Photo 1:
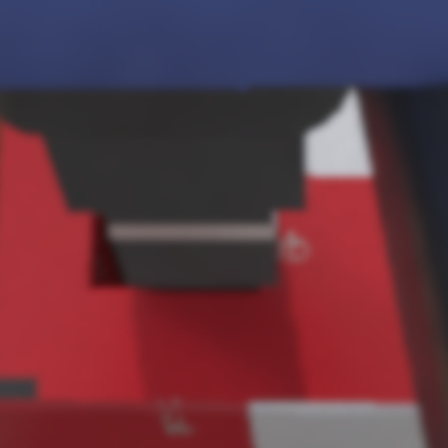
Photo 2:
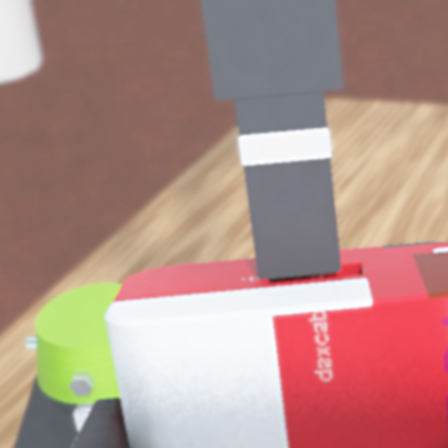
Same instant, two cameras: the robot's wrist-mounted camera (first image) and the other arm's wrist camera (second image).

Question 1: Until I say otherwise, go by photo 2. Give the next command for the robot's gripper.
Shift the grasped component 1.5 mm right. Then push it straight in.
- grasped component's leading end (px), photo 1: [204, 255]
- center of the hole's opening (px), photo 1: [176, 247]
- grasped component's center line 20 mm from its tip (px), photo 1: [183, 149]
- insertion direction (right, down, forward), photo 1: [-0.02, 0.34, 0.94]
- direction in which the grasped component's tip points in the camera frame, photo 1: [-0.02, 0.34, 0.94]
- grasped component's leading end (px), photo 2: [299, 271]
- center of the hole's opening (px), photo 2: [315, 272]
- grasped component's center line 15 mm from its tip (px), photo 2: [280, 106]
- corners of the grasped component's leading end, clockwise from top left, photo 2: [258, 270], [340, 262], [342, 271], [258, 280]
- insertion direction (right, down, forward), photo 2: [0.07, 0.91, 0.41]
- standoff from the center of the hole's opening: 0.1 mm
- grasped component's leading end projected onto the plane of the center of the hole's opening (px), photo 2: [299, 272]
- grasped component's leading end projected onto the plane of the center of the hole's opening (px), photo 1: [204, 256]
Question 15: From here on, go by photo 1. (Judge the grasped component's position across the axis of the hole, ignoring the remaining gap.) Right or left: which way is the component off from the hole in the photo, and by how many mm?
Right, 1.5 mm
